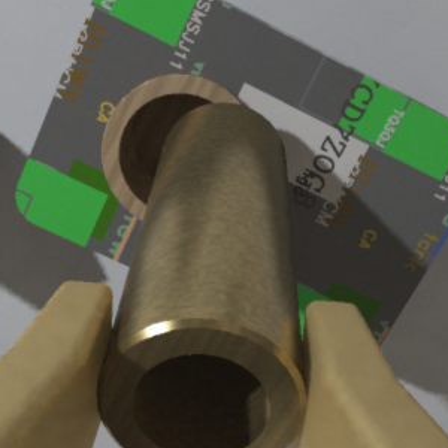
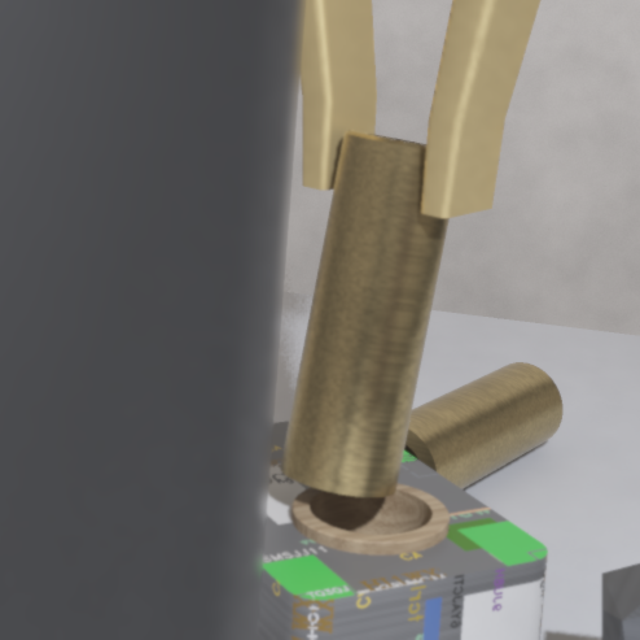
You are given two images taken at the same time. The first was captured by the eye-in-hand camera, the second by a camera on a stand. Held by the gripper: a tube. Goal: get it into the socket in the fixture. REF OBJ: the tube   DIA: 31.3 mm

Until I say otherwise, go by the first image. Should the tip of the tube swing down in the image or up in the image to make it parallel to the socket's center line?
Down
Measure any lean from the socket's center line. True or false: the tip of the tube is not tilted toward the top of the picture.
False
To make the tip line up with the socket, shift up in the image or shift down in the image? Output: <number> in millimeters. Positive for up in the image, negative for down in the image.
0
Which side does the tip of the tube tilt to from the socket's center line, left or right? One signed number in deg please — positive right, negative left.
1
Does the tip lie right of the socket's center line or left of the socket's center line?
Right
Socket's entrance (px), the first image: (181,156)
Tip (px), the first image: (224,162)
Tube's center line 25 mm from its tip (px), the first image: (219,207)
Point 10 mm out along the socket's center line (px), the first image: (178,165)
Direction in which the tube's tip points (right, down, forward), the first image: [0.03, -0.51, 0.86]
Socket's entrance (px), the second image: (370,509)
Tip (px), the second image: (338,478)
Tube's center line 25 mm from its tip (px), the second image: (356,386)
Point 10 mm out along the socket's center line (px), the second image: (373,472)
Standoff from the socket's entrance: 5 mm
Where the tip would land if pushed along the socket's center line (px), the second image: (337,496)
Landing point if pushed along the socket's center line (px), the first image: (224,158)
